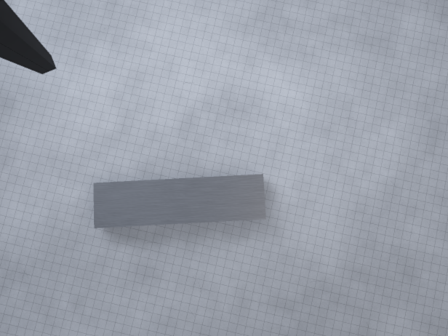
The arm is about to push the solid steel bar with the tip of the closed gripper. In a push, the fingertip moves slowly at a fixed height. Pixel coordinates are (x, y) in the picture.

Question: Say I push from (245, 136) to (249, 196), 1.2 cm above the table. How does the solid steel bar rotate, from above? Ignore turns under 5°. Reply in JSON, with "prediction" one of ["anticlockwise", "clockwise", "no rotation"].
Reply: {"prediction": "clockwise"}
